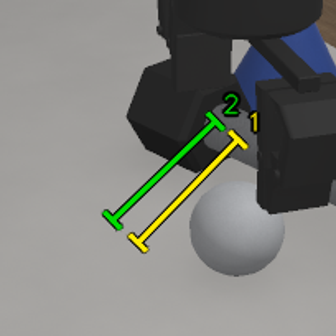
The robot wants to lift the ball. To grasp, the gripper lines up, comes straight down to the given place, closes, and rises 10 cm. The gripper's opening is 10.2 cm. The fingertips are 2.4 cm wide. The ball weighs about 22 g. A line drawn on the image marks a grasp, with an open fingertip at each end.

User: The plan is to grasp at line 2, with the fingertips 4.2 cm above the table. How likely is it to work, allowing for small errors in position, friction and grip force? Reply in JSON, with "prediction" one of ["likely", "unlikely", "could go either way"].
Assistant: {"prediction": "unlikely"}
